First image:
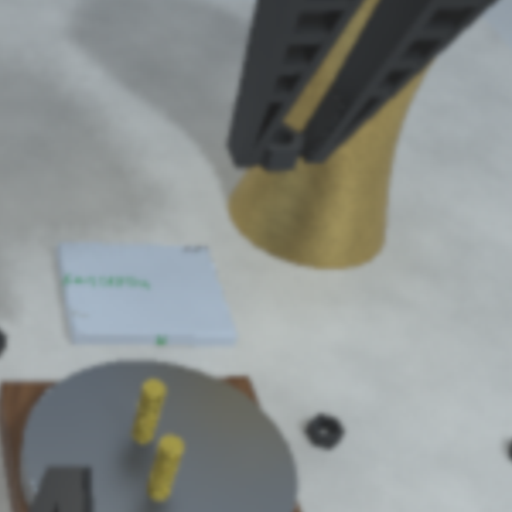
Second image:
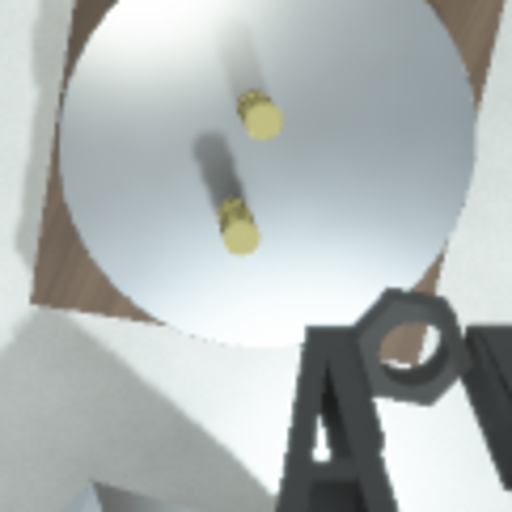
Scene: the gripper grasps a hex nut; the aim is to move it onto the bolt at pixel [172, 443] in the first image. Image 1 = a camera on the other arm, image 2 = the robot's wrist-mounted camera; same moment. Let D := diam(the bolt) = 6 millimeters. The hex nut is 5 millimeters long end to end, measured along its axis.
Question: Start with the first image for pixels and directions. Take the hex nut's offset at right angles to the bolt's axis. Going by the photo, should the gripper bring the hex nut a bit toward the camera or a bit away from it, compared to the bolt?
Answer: A bit toward the camera, 12.4 mm.
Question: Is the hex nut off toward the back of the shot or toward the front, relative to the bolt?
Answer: Toward the back
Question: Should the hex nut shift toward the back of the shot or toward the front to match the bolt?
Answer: Toward the front
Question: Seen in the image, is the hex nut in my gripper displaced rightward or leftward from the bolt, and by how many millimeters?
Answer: Rightward, 2.9 mm
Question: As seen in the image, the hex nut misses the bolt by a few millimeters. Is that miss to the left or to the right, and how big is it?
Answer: To the right, 2.9 mm
